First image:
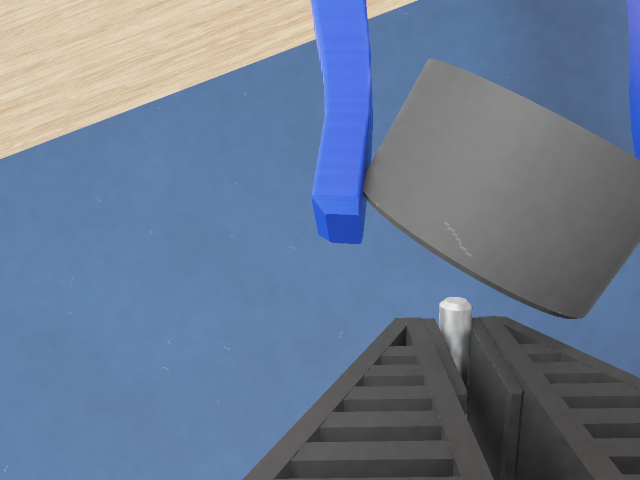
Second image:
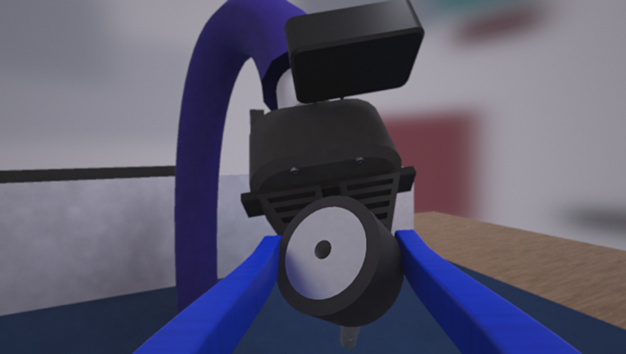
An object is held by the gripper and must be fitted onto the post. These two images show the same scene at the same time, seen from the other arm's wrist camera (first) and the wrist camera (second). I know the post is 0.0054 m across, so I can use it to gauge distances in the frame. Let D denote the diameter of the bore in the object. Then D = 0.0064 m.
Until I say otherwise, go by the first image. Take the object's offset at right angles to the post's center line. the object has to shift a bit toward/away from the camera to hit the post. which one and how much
away, 4 mm

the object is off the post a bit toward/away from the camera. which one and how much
toward, 4 mm

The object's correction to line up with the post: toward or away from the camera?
Away

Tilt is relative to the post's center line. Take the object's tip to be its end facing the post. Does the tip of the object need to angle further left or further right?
Further right

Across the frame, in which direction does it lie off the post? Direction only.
right

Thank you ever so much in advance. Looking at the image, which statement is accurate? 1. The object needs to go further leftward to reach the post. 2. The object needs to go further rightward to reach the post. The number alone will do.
1

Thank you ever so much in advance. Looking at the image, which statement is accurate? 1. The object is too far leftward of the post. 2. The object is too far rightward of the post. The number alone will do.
2
